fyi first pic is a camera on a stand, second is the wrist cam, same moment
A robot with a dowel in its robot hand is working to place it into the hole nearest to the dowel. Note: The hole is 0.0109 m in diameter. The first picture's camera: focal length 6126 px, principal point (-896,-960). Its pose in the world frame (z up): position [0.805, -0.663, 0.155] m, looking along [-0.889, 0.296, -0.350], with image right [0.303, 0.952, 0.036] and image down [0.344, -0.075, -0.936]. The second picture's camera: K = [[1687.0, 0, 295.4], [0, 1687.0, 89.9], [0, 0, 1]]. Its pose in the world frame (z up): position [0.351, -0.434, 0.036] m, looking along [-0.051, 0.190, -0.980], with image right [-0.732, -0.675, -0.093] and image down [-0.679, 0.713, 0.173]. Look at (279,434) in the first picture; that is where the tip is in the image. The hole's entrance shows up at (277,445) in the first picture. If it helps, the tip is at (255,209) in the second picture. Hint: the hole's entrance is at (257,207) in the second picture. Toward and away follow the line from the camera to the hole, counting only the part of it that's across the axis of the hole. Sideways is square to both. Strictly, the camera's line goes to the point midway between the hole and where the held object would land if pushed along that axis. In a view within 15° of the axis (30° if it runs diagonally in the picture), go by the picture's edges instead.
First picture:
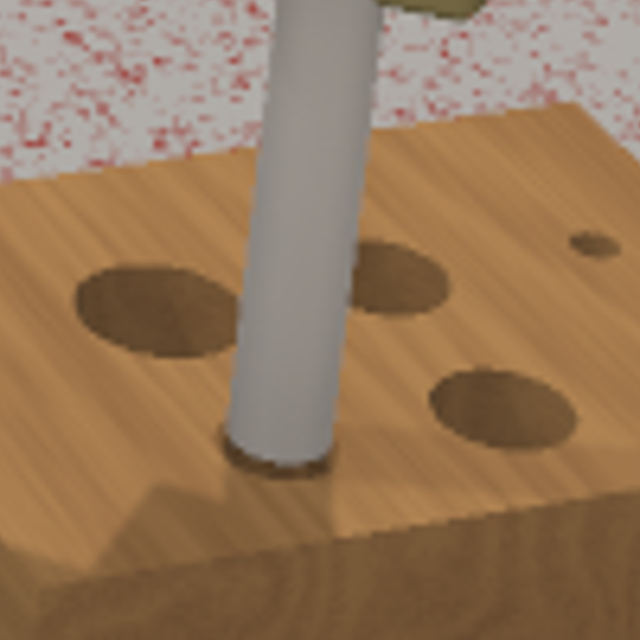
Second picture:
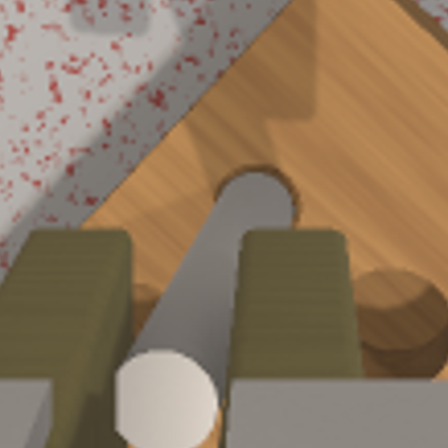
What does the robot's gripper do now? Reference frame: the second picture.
It's lined up and straight, so guide it straight in.
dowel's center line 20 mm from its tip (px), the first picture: (299,265)
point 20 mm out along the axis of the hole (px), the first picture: (297,277)
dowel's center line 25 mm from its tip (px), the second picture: (233,256)
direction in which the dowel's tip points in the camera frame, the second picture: [0.09, -0.17, 0.98]
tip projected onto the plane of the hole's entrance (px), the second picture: (256,206)
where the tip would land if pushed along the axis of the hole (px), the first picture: (277,446)
